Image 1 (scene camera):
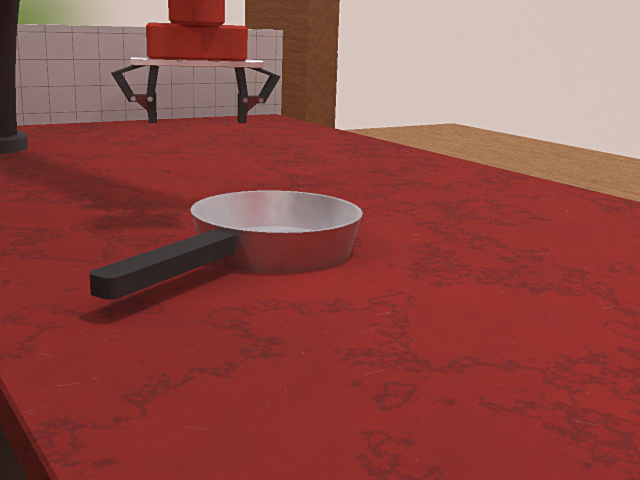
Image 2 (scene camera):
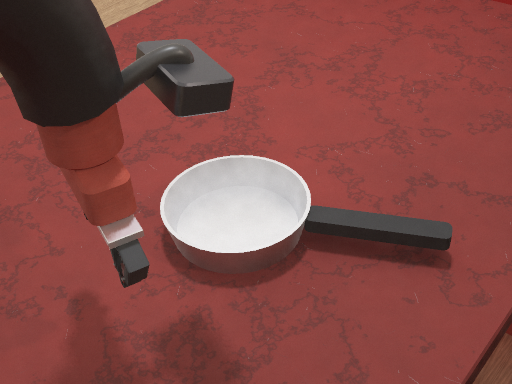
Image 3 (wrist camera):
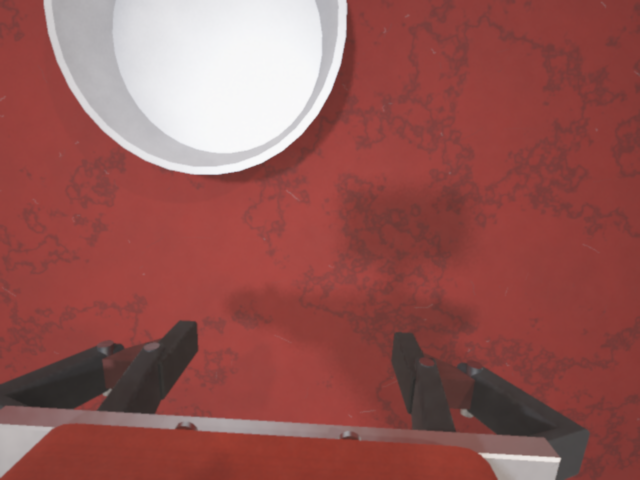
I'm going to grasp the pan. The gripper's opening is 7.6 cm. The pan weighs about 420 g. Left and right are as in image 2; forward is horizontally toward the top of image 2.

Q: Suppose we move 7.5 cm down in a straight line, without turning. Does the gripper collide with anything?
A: No
